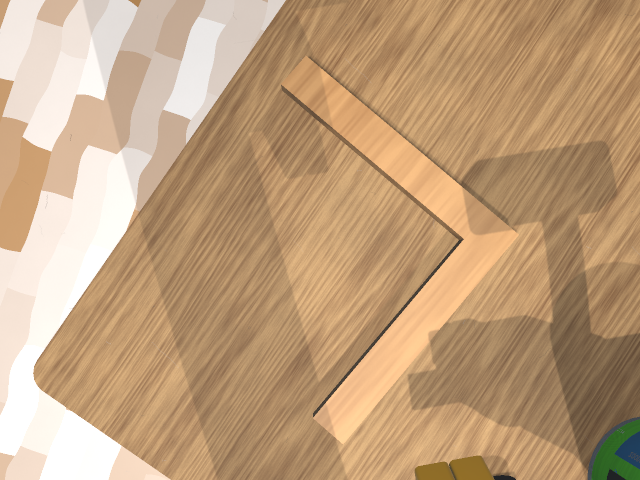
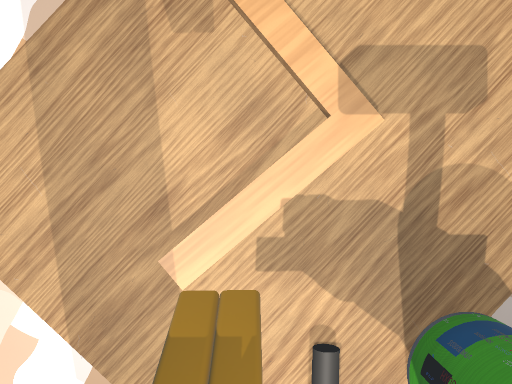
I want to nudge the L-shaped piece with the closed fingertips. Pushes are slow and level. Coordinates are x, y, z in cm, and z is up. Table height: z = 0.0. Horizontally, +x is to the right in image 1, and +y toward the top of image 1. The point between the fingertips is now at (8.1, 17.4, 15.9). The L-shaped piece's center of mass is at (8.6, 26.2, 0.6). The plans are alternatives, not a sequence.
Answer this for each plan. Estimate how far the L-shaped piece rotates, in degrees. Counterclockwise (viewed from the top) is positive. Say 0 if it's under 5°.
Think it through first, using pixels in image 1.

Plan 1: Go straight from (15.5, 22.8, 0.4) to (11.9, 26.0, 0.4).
Center of mass: (399, 240)
Path: (518, 298) to (455, 245)
Looking along the push, its line passes 2.0 cm right of the center of mass.
Pushing on the right turns it counterclockwise.
Answer: 12

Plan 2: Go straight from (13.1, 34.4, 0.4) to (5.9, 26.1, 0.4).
Center of mass: (399, 240)
Path: (473, 103) to (354, 243)
Looking along the push, its line passes 1.9 cm right of the center of mass.
Pushing on the right turns it counterclockwise.
Answer: 21
